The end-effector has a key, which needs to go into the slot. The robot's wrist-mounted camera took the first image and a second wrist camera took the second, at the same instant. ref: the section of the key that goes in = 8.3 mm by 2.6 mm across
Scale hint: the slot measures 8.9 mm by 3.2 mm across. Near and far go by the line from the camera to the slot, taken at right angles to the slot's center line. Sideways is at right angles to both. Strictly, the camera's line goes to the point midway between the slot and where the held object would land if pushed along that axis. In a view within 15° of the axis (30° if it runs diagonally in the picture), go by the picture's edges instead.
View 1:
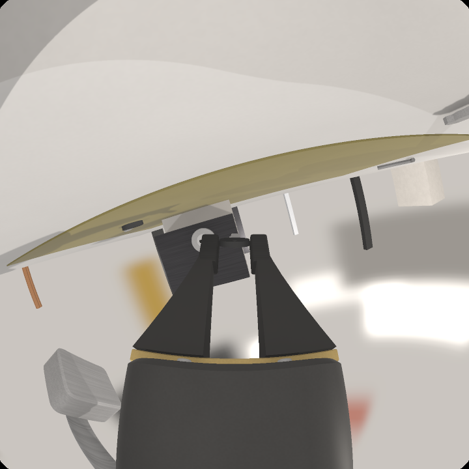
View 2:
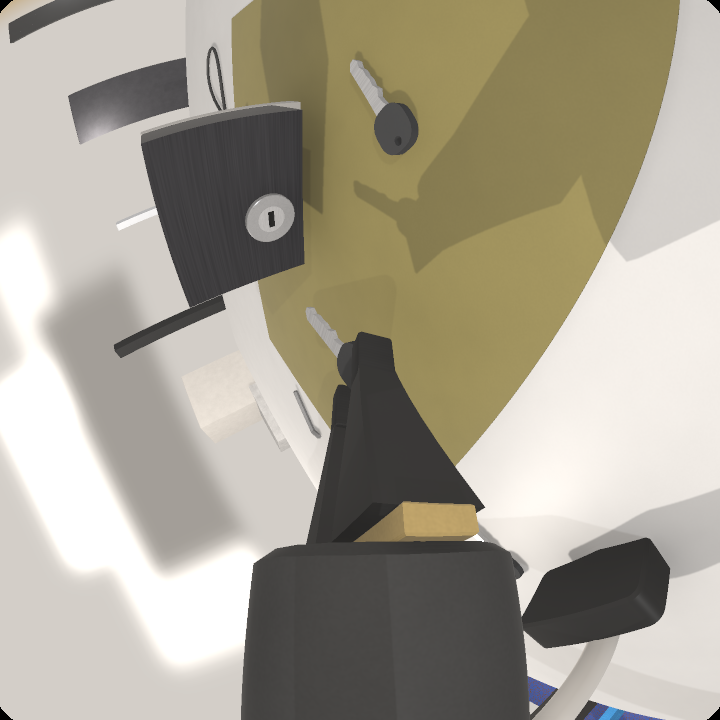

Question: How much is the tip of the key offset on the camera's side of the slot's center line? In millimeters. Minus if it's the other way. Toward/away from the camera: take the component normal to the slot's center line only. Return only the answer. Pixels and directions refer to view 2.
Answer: -31

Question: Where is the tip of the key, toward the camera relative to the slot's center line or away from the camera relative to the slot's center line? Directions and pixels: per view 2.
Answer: Away

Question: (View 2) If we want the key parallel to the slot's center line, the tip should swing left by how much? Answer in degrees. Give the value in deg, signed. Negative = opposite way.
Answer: 0

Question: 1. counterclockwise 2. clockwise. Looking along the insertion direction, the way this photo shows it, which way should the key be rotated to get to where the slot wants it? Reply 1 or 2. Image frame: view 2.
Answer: 1

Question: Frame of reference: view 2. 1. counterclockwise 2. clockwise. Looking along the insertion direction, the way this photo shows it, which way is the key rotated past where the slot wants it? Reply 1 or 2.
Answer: 2
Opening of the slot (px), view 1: (203, 240)
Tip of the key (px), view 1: (234, 234)
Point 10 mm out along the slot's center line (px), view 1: (202, 241)
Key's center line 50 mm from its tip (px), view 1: (234, 244)
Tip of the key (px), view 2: (308, 309)
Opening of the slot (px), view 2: (271, 219)
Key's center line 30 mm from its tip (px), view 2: (340, 348)
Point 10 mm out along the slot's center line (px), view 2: (279, 226)
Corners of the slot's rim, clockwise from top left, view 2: (267, 212), (273, 210), (275, 226), (269, 227)
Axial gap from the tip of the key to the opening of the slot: 37 mm
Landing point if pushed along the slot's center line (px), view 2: (278, 272)
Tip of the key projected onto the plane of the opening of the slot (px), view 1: (234, 230)
